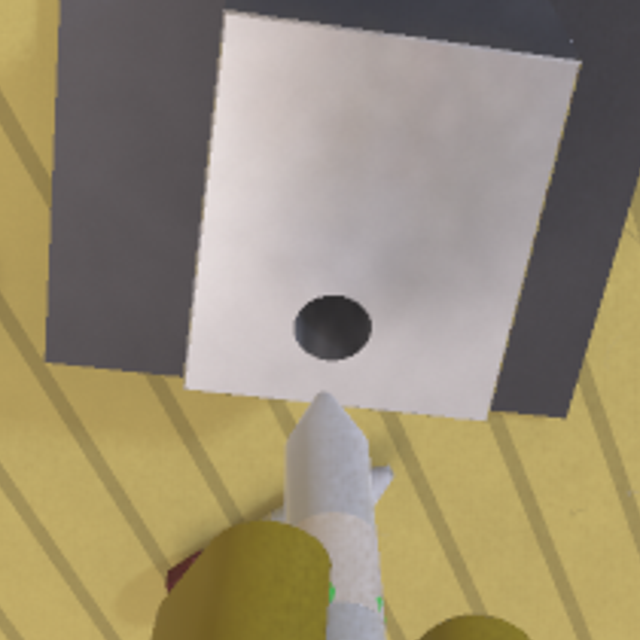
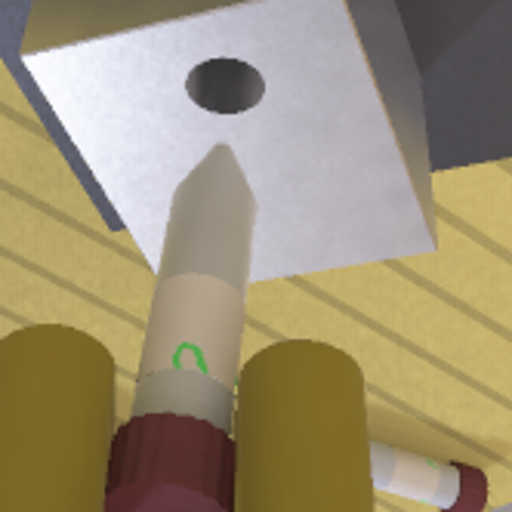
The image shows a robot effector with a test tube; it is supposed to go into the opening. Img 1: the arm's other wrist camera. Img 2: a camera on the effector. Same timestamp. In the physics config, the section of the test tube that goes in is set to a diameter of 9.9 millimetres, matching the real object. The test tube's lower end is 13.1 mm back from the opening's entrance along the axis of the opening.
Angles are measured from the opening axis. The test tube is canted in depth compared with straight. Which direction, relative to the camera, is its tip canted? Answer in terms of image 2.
Away from the camera

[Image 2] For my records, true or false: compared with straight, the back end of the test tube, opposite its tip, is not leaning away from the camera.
True

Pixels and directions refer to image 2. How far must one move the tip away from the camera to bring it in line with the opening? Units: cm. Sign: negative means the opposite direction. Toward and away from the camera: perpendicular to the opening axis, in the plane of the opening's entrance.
0.2

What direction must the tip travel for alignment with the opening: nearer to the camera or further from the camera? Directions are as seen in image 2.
Further

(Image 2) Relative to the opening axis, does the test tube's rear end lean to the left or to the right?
Left

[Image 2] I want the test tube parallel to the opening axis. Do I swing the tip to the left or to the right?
Left

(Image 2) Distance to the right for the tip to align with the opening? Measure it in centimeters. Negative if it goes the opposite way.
0.0

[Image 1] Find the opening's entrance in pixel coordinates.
(332, 328)

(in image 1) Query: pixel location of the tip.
(324, 399)

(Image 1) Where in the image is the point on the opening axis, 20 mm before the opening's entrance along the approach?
(335, 421)

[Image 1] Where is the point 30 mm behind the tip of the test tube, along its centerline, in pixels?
(334, 592)

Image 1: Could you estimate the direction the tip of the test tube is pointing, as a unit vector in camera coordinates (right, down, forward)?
[-0.07, -0.57, 0.82]

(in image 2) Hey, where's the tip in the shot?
(222, 150)

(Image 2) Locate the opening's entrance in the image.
(225, 86)

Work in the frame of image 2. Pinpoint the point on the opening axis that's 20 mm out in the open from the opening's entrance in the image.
(217, 206)

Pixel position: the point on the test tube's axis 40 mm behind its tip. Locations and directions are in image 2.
(177, 442)

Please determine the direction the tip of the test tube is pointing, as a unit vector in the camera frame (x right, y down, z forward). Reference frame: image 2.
[0.12, -0.61, 0.78]

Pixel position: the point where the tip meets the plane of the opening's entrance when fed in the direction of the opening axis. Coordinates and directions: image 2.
(227, 74)

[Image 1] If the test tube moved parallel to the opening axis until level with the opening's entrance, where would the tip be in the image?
(323, 340)

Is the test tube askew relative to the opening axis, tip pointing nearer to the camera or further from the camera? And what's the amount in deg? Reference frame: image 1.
Nearer, 5°
